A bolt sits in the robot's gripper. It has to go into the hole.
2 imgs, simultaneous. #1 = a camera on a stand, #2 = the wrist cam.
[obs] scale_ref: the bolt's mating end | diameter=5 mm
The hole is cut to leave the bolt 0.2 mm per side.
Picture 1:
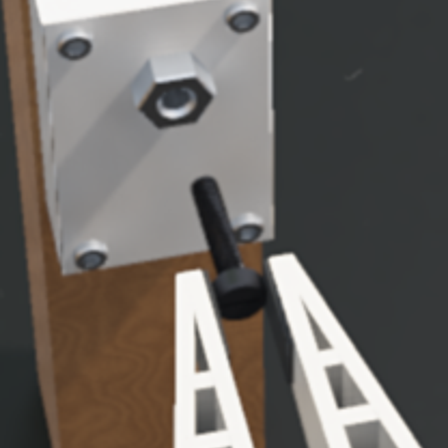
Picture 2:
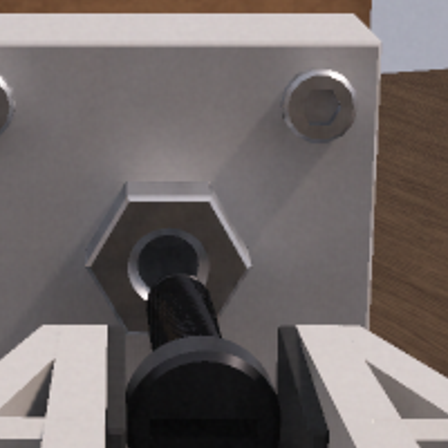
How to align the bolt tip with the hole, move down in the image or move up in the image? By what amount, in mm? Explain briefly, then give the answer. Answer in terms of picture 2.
Tip at (178, 303), hole at (168, 267)
Gap along the axis ≈ 24.2 mm
Pushed straight in, it lands at (169, 224)
Its miss has a component of 42.8 px up in the image
Scale that way ≈ 10.92 px/mm
Offset = 42.8 / 10.92 = 3.9 mm
Answer: 3.9 mm down
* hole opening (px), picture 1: (176, 102)
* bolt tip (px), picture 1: (203, 185)
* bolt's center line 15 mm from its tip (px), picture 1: (223, 248)
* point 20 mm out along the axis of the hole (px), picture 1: (199, 183)
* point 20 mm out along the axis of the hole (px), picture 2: (175, 336)
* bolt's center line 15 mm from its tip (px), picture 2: (190, 364)
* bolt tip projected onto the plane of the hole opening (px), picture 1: (176, 87)
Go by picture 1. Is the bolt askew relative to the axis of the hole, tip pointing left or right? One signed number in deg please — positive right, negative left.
-1
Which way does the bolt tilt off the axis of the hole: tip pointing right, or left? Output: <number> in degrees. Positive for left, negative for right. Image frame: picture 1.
1
